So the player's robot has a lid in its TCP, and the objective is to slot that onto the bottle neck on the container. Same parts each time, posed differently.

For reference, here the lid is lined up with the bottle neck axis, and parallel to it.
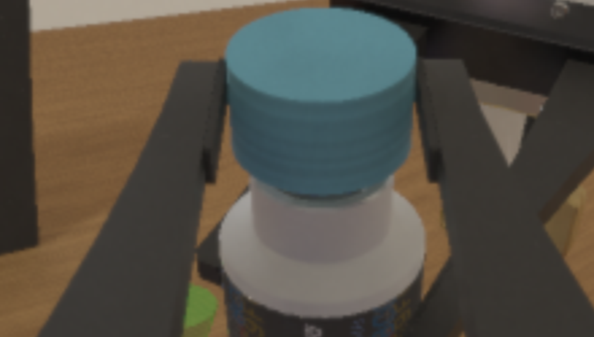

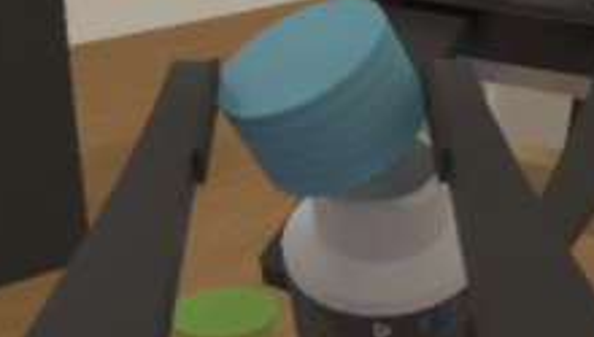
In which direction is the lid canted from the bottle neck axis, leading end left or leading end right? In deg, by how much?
21° right
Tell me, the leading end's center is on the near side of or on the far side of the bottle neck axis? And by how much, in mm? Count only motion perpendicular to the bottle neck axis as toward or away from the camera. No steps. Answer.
1 mm to the near side
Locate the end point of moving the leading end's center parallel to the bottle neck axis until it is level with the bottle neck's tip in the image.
(348, 171)
